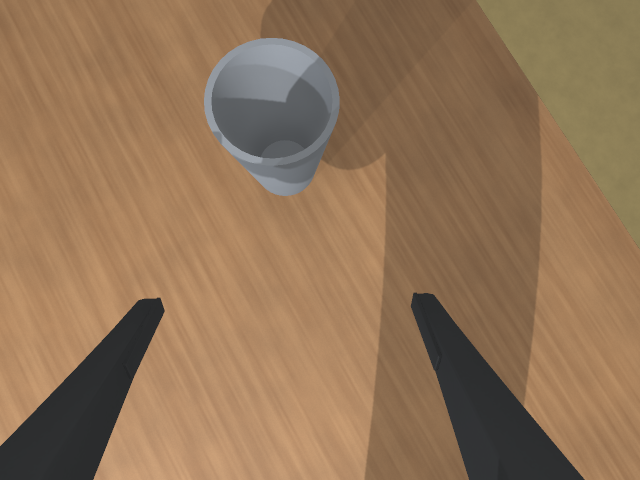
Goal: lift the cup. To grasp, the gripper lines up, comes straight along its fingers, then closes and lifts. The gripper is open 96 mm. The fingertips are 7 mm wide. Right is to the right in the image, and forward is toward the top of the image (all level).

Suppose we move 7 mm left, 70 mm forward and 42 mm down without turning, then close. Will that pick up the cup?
No

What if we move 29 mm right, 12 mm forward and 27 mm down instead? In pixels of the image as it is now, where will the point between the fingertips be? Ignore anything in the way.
(353, 273)

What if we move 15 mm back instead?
(288, 341)
